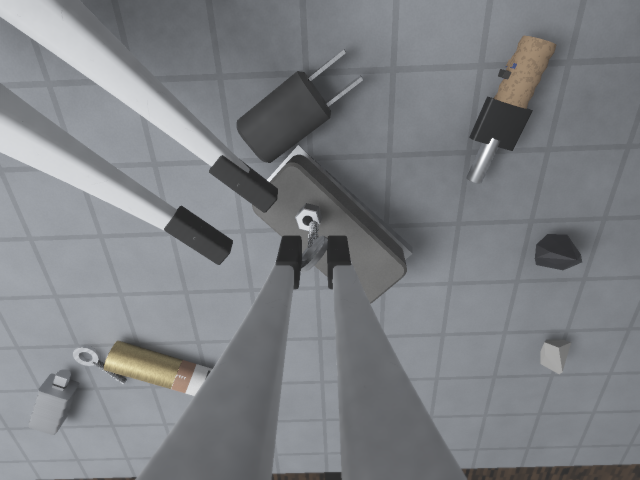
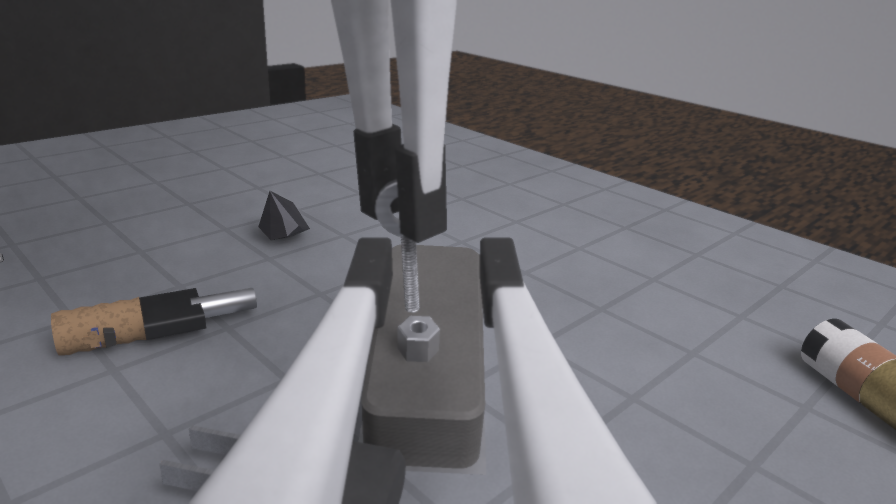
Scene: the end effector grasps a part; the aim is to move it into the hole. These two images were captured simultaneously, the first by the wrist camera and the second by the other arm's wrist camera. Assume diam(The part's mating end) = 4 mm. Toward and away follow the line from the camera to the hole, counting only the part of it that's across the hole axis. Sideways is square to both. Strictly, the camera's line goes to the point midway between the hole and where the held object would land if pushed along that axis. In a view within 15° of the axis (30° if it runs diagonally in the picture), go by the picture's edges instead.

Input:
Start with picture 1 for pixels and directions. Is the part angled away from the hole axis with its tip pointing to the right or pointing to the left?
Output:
left
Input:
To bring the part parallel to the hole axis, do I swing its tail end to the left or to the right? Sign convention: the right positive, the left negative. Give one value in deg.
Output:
-6
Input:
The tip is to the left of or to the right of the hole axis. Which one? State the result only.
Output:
right
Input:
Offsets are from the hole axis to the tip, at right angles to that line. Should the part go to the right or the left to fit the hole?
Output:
It should go to the left.
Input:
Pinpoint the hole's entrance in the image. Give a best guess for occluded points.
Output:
(307, 220)
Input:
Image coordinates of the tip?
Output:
(314, 224)
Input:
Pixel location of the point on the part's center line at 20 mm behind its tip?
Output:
(313, 242)
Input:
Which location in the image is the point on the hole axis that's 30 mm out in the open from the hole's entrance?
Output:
(296, 247)
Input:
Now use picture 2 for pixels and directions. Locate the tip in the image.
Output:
(412, 308)
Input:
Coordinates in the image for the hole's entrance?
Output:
(418, 326)
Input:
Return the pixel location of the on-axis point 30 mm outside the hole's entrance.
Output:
(421, 233)
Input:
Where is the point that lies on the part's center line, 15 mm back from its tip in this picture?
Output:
(409, 260)
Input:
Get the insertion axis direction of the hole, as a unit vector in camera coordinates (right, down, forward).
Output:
[-0.05, 0.83, 0.56]
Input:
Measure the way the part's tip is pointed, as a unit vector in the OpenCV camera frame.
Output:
[0.02, 0.87, 0.50]
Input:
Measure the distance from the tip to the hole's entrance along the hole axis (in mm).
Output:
4.1 mm
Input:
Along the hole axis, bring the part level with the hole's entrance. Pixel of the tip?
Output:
(412, 320)
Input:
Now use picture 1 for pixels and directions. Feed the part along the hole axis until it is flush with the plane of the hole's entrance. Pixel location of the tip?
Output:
(315, 221)
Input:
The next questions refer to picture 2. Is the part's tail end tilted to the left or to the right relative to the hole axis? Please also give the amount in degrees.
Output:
left, 4 deg
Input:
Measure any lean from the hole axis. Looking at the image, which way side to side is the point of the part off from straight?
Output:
Right
